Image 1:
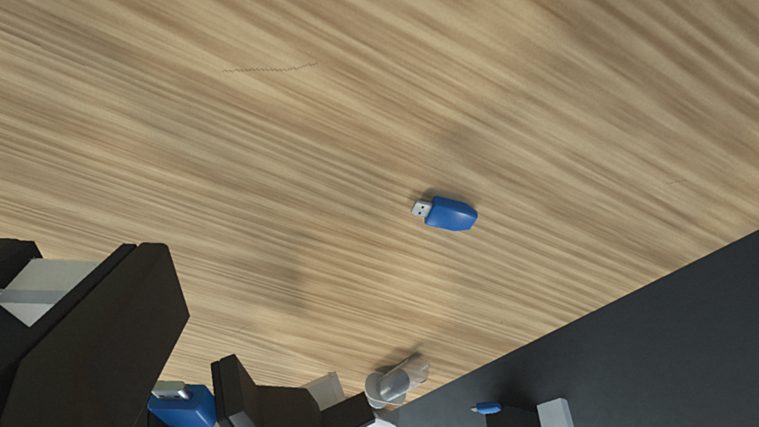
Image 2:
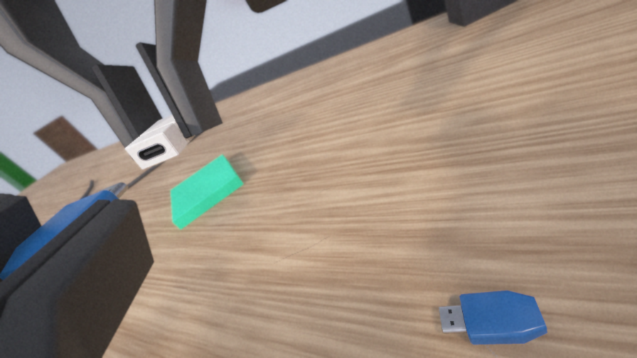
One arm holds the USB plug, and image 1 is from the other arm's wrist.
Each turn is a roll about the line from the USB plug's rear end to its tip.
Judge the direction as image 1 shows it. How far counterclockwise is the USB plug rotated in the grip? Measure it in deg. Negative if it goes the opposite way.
-25
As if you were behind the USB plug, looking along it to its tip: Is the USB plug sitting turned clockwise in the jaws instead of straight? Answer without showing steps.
no
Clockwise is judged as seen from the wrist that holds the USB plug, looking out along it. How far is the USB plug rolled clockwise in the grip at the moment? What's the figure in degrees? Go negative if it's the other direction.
-25
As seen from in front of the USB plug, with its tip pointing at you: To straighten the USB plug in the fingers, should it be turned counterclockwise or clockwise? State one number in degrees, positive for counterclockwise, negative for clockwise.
25
